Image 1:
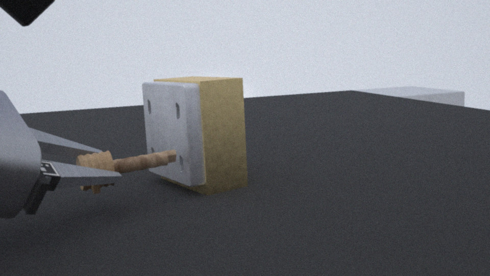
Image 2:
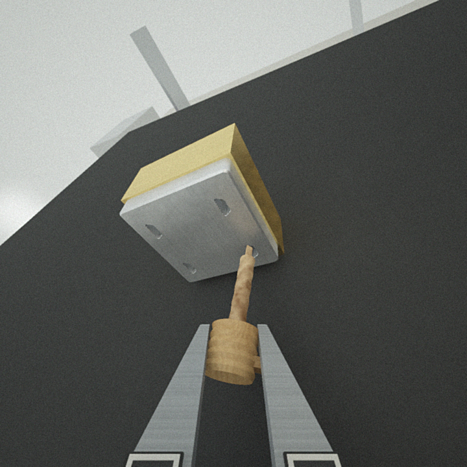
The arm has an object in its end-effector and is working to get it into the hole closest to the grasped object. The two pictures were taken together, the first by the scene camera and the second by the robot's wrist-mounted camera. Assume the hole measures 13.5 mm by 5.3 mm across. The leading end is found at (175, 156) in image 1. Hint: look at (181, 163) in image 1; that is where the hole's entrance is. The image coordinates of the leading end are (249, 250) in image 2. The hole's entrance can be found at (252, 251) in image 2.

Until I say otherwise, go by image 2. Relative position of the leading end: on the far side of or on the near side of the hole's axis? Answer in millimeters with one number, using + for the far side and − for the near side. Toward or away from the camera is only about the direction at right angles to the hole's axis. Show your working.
Image 2: leading end at (249, 250), hole at (252, 251)
Image 1: leading end at (175, 156), hole at (181, 163)
Let g be the gap along the axis, d the offset away from image 2's camera, and s the offset to the right in image 2
s ≈ -2.0 mm
In image 2 it looks -0.2 mm out along the axis: 0.75 g + 0.66 d + 0.01 s = -0.2
In image 1 it looks -6.5 mm across the axis (down is positive): 0.78 d + 0.62 s = -6.5
Solving: g = 5.7 mm, d = -6.7 mm
Final answer: -6.7

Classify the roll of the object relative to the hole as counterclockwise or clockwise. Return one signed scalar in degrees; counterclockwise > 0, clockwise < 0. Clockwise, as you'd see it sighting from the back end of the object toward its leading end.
-29

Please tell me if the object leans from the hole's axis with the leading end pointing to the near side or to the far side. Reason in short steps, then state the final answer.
Leading end at (249, 250)
50 mm back along its center line: (236, 326)
If it were straight, that would be at (247, 324)
The difference has a component of 3.7 px to the far side
At about 0.87 px/mm, that's 3.7 / 0.87 = 4.3 mm
Its back end leans asin(4.3 / 50) = 5° that way, so its leading end points to the near side
Final answer: near side

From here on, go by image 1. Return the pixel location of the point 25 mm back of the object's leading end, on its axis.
(144, 162)

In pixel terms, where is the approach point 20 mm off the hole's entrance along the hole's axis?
(159, 168)

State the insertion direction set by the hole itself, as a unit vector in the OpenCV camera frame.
[0.80, -0.14, 0.58]

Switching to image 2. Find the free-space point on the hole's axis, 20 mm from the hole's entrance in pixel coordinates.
(251, 275)

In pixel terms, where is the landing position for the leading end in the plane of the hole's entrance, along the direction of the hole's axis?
(249, 244)

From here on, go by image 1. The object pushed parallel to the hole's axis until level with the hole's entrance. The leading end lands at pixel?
(181, 155)
